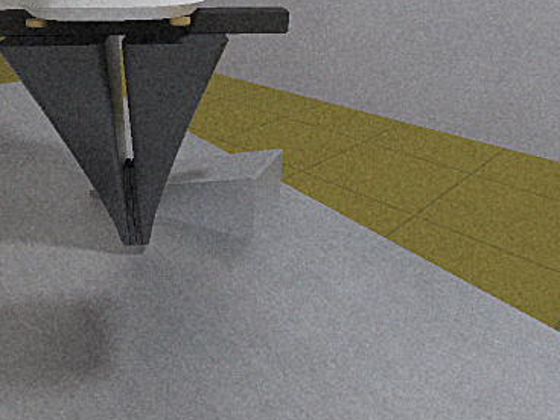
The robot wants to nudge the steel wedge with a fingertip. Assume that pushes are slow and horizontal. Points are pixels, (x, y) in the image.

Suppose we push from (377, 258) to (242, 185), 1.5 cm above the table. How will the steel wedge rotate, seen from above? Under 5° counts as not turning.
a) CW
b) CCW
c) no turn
c
